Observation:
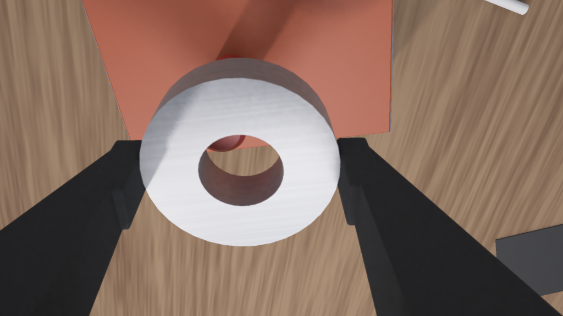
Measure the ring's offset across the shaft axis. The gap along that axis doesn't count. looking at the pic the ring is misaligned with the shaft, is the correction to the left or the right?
to the left
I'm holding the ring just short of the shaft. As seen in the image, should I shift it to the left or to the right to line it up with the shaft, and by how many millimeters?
To the left, 8 mm
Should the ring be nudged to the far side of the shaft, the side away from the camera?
No
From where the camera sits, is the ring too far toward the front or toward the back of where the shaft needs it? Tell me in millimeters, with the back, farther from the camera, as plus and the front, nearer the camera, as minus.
+1 mm
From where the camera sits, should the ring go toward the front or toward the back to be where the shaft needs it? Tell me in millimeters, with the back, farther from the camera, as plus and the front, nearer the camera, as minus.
-1 mm
